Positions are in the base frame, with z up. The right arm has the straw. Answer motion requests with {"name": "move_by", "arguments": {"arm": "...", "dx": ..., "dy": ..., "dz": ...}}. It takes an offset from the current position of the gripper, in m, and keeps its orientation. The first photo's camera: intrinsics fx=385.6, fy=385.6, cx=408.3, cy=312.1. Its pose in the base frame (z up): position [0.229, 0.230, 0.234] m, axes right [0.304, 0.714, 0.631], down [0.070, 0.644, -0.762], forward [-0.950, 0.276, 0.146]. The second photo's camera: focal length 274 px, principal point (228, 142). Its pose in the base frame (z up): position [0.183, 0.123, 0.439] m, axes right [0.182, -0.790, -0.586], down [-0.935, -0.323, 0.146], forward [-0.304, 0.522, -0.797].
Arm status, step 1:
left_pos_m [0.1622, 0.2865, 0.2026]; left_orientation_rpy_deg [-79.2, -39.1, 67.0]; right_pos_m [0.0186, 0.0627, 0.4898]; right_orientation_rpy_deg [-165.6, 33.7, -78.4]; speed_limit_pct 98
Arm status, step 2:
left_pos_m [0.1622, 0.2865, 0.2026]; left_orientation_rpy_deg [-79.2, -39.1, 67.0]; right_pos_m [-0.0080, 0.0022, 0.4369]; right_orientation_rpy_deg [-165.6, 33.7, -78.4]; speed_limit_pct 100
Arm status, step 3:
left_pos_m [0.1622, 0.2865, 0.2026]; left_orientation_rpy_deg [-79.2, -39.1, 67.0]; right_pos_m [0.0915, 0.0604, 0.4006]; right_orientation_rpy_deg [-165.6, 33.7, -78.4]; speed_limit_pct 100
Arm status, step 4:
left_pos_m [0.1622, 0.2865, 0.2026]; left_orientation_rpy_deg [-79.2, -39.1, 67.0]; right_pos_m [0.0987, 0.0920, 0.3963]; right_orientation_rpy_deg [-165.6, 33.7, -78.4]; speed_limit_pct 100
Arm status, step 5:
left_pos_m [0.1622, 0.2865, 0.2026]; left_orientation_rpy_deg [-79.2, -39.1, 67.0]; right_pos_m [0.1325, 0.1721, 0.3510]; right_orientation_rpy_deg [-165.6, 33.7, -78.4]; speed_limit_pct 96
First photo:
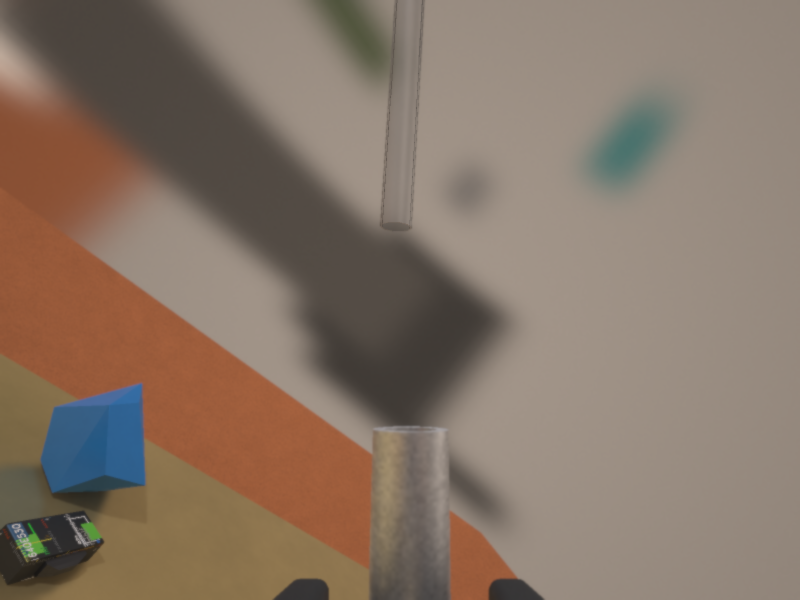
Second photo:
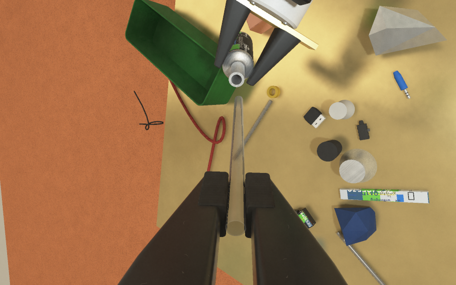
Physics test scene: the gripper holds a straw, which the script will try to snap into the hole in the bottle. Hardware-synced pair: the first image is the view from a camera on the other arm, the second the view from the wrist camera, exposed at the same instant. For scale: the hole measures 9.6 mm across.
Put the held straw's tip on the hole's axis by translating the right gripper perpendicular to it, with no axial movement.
{"name": "move_by", "arguments": {"arm": "right", "dx": 0.0006, "dy": 0.0027, "dz": 0.0021}}
